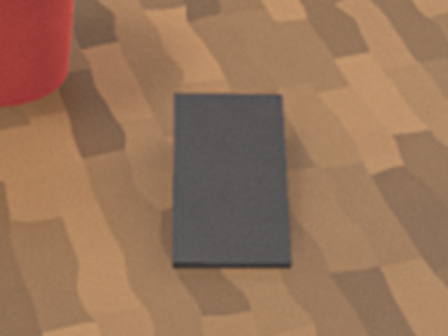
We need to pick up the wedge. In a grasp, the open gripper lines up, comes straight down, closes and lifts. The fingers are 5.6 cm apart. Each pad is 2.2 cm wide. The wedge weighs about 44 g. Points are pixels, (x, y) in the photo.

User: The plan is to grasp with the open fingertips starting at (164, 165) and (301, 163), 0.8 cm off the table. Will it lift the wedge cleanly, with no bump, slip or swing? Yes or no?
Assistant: Yes
